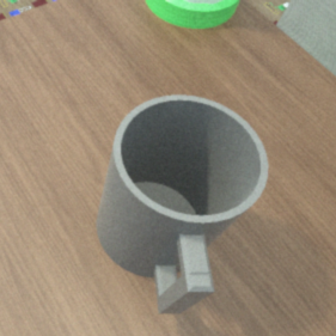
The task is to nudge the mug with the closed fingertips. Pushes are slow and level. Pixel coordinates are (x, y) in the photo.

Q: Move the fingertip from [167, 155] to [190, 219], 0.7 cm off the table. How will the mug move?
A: It slides, and turns clockwise by about 20° (seen from above).
